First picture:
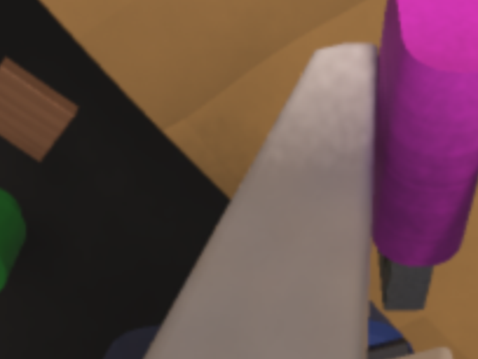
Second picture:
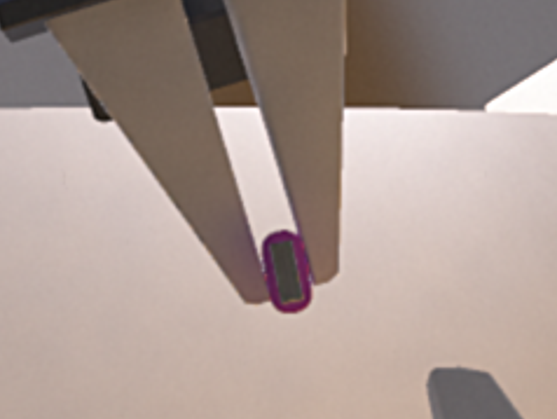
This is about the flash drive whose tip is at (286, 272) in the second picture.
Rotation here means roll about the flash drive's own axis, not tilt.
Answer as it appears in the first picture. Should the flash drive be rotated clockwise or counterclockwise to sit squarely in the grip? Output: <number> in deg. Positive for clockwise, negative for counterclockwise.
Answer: 6.4
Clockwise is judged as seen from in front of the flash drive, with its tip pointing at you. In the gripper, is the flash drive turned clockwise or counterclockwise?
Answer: clockwise
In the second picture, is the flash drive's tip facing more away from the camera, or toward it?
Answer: toward
